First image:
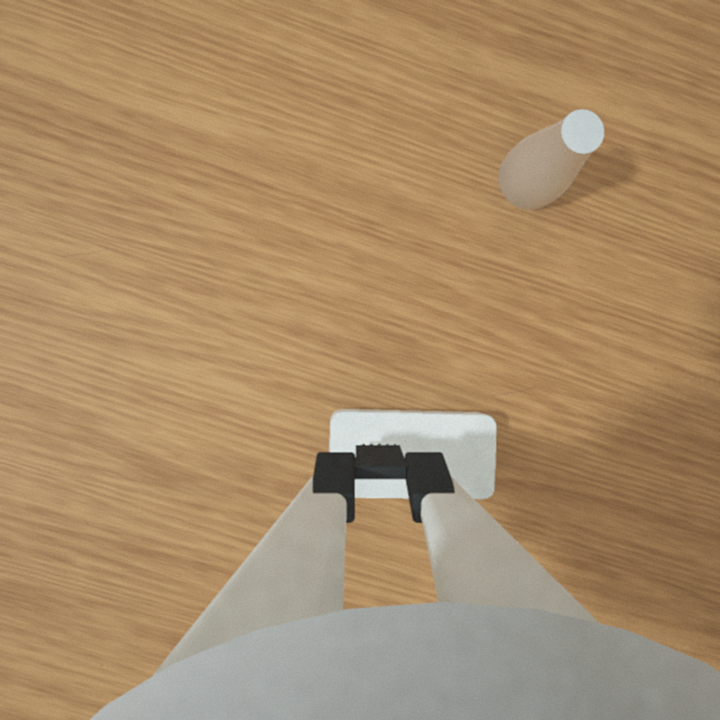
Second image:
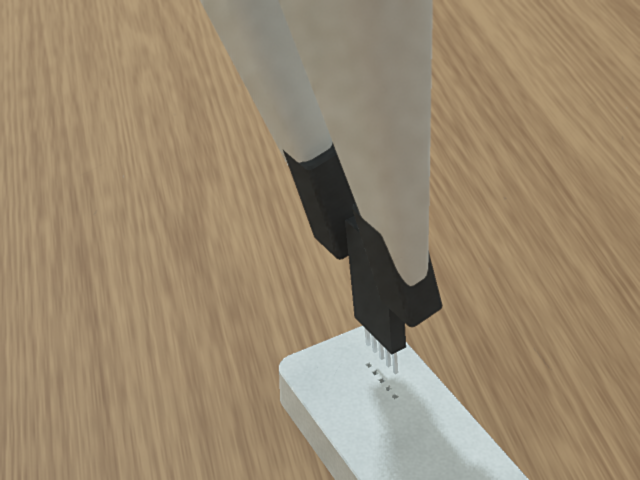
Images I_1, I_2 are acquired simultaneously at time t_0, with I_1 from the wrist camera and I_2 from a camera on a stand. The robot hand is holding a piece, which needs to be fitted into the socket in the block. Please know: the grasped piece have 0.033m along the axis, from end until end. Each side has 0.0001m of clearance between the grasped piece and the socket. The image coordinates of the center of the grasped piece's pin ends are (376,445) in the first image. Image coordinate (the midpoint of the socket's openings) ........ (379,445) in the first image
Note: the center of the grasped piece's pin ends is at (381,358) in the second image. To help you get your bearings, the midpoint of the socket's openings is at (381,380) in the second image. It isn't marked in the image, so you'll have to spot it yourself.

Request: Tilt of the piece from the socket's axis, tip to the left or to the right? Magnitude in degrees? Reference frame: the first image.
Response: 4 degrees right
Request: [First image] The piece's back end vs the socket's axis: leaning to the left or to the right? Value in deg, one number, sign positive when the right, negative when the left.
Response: -4
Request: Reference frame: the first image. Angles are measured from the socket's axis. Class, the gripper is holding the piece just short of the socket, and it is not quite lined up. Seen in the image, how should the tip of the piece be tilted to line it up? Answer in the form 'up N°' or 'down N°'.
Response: down 4°
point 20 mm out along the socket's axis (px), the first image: (386,455)
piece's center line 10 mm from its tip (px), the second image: (379,323)
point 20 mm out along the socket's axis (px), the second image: (385,311)
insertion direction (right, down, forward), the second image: [0.00, 0.77, 0.63]
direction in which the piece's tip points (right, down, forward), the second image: [0.09, 0.79, 0.61]
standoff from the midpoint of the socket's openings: 5 mm
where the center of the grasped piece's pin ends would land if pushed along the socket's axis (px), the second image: (380,374)
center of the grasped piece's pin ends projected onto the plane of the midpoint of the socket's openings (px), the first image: (375,443)
